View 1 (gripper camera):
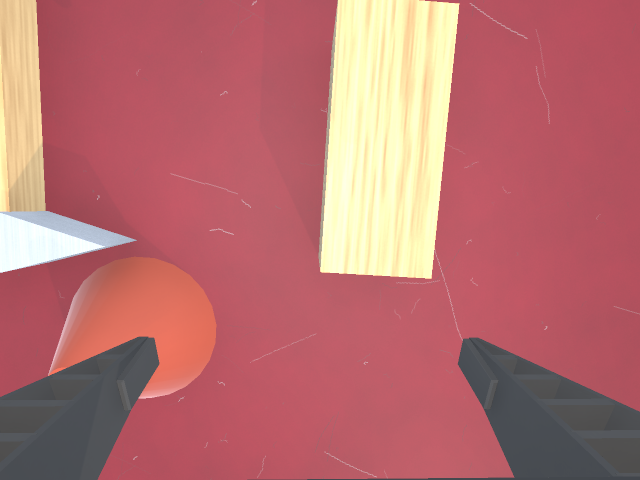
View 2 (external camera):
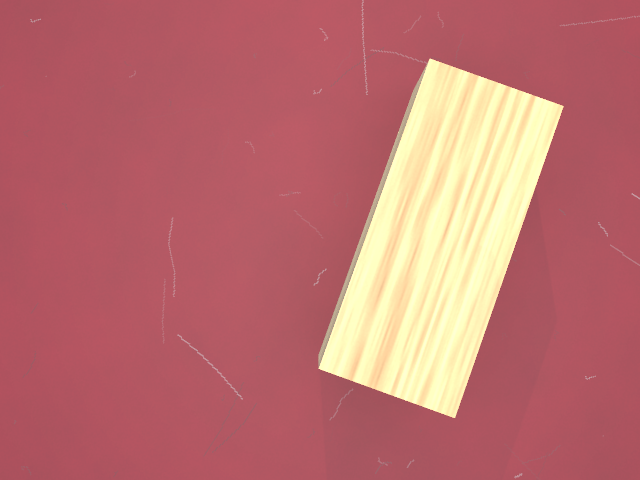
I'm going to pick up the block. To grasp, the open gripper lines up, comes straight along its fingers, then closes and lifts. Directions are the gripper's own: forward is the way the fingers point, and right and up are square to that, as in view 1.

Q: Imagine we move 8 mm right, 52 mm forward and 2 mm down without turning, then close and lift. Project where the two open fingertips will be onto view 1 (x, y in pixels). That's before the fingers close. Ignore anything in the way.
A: [228, 275] and [428, 277]

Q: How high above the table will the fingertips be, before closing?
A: 36 mm

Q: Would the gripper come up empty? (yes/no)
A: yes

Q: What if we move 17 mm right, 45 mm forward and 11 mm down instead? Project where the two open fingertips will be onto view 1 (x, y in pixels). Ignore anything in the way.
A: [247, 302] and [451, 303]

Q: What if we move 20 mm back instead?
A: [119, 407] and [494, 406]

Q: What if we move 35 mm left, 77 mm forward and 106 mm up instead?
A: [112, 3] and [339, 10]

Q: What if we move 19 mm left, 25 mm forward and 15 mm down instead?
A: [142, 337] and [376, 337]

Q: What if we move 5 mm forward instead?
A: [164, 340] and [453, 341]

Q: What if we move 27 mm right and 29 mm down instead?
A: [253, 421] and [522, 420]
